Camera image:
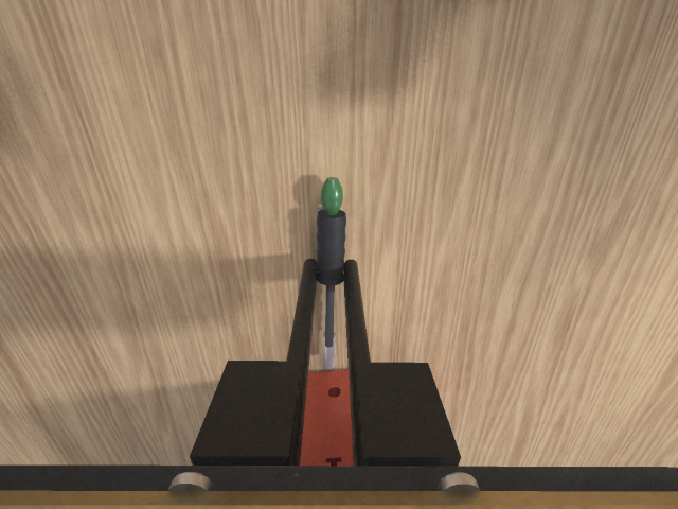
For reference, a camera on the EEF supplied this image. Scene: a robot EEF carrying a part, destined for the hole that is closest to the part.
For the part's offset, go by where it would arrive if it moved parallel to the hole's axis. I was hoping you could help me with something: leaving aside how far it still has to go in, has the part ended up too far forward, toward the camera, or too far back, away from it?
back
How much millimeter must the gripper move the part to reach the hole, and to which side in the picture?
1 mm to the right
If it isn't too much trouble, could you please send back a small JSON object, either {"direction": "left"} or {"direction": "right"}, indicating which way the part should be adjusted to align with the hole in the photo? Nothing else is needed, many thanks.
{"direction": "right"}
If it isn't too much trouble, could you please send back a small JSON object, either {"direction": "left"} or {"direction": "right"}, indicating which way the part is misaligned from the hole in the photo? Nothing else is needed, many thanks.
{"direction": "left"}
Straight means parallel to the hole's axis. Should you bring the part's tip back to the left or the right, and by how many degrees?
The right, 6.6°
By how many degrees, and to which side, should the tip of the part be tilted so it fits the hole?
6.6° to the right
